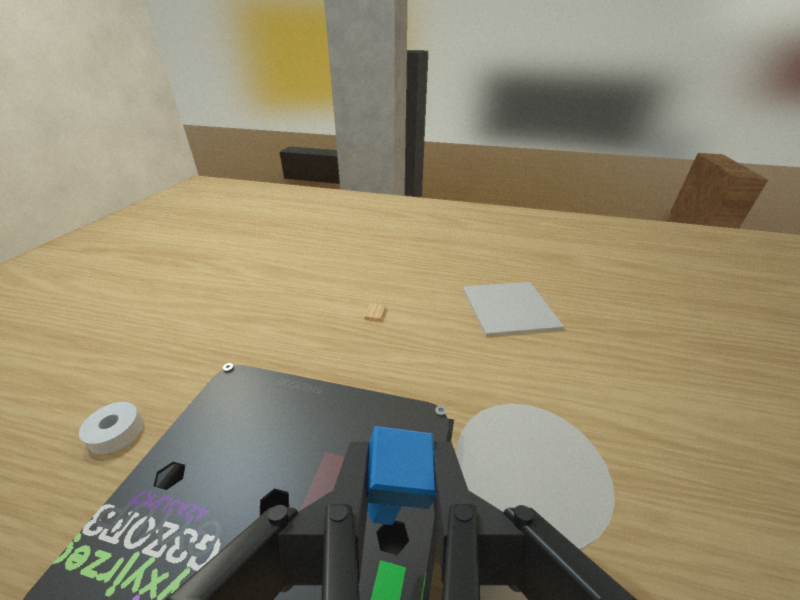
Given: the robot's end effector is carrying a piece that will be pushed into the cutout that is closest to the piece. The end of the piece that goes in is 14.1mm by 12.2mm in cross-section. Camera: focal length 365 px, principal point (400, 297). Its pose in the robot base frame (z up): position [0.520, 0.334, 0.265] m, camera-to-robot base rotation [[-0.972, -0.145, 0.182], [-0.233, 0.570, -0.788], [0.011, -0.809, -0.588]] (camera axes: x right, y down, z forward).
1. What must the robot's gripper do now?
Swing the piece's top 11.9° left and 3.2° away from the camera, pivoting on its leading end. Turn it 13.5° clockwise, as seen from its top. Move the piece 4 mm right and 2 mm away from the camera. Then slide it straight in.

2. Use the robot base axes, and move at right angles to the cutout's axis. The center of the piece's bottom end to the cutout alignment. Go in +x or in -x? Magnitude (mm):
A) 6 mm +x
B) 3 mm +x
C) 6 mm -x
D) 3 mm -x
D

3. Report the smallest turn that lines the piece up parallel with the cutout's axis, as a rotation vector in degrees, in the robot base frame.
[0, 12, 0]

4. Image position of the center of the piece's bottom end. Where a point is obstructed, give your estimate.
(382, 506)

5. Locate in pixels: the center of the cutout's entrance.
(392, 536)

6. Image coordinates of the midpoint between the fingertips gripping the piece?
(400, 462)

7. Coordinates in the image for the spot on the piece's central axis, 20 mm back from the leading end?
(394, 481)

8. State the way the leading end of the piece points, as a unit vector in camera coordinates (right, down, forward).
[-0.22, 0.76, 0.61]

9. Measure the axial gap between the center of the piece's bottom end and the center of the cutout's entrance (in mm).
32

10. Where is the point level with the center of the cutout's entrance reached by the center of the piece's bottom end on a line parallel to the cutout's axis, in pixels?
(384, 542)
